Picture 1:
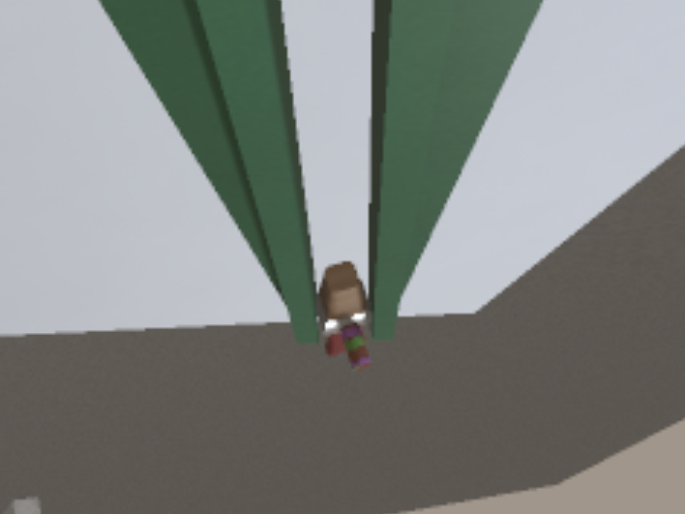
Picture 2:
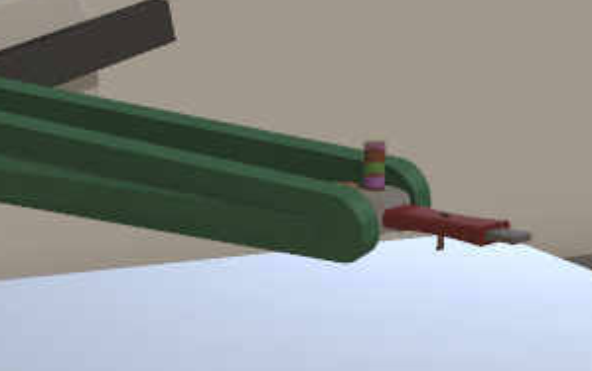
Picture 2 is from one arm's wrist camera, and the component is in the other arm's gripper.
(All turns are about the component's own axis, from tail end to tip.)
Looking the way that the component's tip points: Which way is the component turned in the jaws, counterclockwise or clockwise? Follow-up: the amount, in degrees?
counterclockwise, 14°
